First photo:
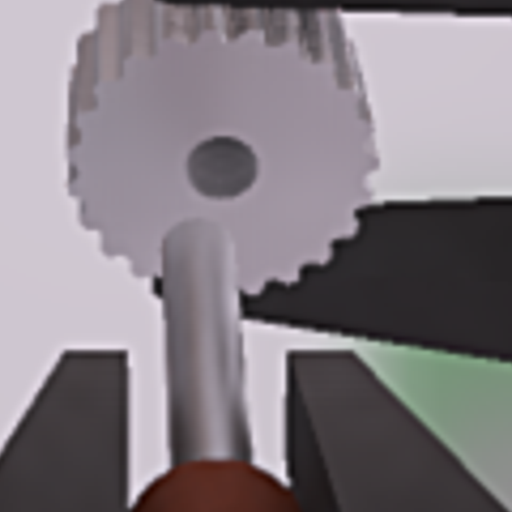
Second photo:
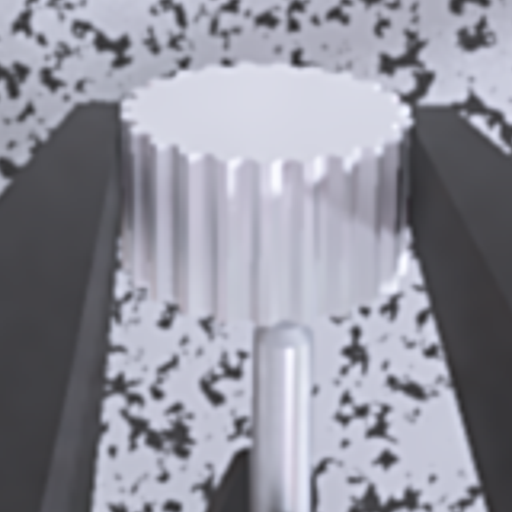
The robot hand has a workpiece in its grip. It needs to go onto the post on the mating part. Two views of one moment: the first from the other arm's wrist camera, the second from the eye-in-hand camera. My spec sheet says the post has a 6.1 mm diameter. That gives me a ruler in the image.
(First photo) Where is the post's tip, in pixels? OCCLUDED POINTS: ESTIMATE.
[197, 240]
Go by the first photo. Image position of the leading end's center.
[221, 168]
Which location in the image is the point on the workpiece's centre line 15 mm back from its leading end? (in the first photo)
[214, 86]
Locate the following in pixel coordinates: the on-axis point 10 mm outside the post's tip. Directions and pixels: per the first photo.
[193, 178]
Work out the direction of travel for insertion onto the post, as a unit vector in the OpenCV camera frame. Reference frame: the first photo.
[0.00, 0.46, -0.89]
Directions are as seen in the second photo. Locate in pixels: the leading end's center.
[263, 256]
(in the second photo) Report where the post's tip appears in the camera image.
[283, 321]
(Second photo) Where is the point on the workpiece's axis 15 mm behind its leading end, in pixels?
[264, 110]
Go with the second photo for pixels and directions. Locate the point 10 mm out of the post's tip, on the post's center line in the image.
[284, 228]
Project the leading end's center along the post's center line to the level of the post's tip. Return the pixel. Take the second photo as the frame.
[262, 333]
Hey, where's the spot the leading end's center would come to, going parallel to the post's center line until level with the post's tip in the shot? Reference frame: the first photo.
[226, 218]
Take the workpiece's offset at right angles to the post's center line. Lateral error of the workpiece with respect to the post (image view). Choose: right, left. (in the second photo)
Left
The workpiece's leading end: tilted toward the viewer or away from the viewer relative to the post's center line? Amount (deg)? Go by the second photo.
0°
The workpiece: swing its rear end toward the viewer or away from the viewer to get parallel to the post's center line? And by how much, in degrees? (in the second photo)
0°
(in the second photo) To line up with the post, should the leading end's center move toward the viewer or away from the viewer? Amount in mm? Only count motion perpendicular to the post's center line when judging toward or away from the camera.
away, 3 mm
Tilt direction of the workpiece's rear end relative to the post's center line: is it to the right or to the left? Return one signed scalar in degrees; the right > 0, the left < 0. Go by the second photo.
0
